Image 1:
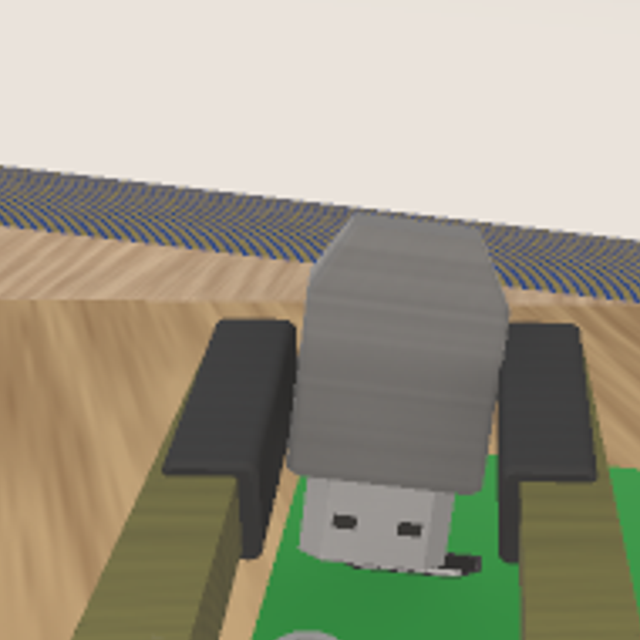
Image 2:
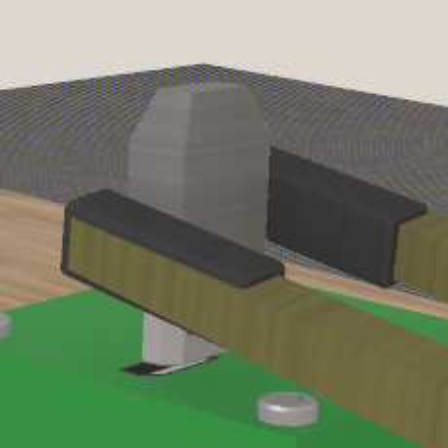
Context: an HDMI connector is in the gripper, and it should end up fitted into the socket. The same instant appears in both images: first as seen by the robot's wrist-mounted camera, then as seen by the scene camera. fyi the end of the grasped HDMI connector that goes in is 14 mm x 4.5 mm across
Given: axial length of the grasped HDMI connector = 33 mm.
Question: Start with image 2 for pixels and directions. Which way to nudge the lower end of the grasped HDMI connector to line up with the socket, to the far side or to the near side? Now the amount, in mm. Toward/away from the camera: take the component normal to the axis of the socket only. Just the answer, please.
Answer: 6.1 mm to the far side

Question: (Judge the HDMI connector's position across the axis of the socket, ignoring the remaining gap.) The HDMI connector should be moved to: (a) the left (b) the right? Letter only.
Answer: a

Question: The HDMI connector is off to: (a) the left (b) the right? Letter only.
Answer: b

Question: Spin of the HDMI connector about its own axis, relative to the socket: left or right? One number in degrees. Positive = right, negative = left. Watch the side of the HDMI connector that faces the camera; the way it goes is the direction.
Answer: 4

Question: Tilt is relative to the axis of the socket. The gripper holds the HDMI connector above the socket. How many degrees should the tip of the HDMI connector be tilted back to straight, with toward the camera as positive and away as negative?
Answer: -2°

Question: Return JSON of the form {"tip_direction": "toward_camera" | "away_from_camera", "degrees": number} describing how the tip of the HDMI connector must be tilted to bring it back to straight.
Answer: {"tip_direction": "away_from_camera", "degrees": 2}
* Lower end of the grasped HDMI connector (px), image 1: [371, 557]
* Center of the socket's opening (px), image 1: [405, 561]
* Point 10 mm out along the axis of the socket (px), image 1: [414, 468]
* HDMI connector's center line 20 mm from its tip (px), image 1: [398, 359]
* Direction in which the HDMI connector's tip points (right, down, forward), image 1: [-0.14, 0.95, 0.28]
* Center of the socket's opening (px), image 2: [175, 362]
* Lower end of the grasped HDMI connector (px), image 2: [192, 355]
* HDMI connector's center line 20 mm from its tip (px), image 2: [199, 192]
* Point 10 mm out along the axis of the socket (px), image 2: [176, 283]
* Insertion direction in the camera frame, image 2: [-0.02, 0.99, 0.15]
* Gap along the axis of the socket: 2.7 mm
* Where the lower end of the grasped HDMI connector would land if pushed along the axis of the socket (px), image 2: [191, 376]
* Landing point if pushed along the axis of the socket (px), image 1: [369, 582]
